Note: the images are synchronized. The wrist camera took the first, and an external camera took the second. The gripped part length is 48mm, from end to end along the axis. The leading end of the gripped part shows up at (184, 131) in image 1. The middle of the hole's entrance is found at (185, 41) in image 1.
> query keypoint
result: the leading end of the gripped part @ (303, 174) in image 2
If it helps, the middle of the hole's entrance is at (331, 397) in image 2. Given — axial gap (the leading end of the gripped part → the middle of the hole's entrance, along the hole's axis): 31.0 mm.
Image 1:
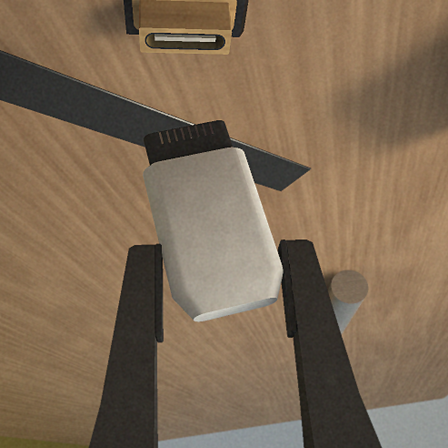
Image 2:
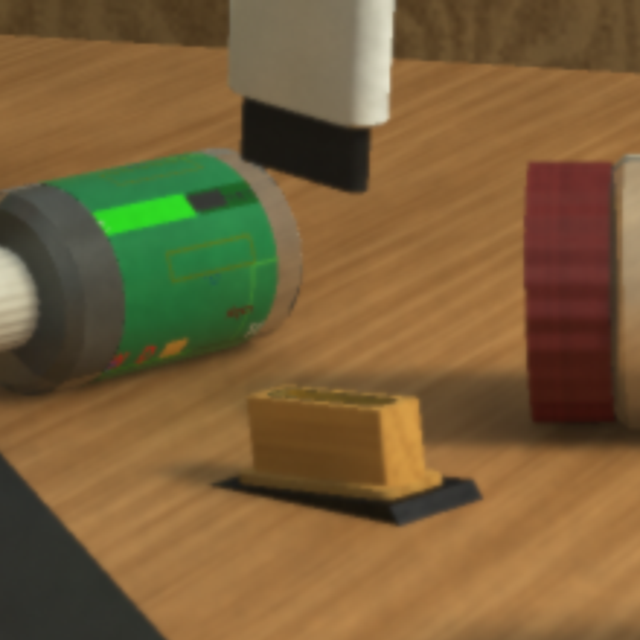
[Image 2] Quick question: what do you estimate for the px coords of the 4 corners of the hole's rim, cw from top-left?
(264, 394), (286, 388), (399, 399), (377, 406)

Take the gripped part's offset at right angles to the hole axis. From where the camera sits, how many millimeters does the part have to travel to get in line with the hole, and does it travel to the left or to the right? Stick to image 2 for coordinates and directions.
1 mm, to the right

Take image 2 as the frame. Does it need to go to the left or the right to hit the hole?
right

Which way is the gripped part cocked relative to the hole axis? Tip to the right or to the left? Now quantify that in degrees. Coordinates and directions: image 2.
8° left

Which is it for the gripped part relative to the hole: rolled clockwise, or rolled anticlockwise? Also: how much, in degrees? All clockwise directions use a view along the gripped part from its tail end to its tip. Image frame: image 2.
3° anticlockwise

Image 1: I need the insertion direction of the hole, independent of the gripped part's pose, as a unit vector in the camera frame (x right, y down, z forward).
[-0.04, -0.91, 0.40]

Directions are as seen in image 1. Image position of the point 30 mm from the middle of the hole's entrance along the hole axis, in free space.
(188, 128)

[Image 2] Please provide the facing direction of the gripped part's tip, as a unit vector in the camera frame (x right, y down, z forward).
[-0.13, 0.91, 0.39]

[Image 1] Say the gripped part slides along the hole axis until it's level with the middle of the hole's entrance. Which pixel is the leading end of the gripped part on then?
(181, 41)

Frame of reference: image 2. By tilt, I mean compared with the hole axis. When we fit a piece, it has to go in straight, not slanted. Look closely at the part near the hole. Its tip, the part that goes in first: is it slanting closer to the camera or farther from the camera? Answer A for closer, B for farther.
B

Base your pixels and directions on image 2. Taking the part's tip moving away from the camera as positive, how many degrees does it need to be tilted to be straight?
-9°

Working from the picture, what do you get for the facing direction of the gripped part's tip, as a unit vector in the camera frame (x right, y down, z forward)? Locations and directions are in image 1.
[-0.24, -0.90, 0.37]

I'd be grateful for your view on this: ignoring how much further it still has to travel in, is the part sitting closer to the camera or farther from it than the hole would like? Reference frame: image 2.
farther

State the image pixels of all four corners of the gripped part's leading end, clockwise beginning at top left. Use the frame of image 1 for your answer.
(143, 134), (224, 118), (223, 128), (144, 144)

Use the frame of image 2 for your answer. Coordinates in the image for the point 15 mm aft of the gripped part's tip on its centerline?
(308, 67)

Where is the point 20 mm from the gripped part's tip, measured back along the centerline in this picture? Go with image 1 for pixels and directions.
(203, 198)

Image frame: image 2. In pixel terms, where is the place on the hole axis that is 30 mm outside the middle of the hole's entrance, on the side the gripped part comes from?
(309, 181)

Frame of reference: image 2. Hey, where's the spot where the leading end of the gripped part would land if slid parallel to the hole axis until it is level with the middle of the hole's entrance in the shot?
(326, 396)

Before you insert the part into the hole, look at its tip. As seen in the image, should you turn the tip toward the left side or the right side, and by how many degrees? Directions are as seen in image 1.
The right side, 12 degrees

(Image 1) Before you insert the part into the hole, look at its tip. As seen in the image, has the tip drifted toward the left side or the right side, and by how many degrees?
The left side, 12 degrees
